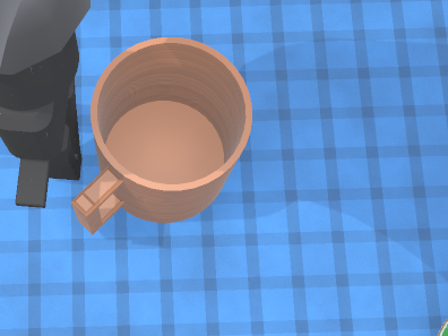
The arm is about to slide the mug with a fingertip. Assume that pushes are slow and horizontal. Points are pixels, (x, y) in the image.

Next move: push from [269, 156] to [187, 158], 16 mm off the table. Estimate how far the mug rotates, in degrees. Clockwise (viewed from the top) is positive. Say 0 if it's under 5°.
0
